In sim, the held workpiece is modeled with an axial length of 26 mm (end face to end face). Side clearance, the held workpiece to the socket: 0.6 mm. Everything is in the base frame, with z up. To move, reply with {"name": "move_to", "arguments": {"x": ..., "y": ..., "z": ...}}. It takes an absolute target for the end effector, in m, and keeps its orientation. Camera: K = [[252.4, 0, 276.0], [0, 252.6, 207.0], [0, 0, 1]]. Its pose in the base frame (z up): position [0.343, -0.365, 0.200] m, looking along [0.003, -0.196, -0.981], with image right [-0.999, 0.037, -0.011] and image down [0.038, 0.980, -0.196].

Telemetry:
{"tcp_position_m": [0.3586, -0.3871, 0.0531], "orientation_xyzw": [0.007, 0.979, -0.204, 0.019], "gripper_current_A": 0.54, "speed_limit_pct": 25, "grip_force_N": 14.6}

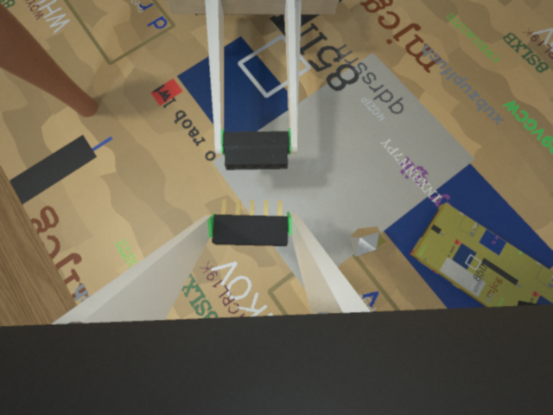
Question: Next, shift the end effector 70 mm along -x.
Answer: {"name": "move_to", "arguments": {"x": 0.2886, "y": -0.3871, "z": 0.0531}}

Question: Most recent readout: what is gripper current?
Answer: 0.54 A
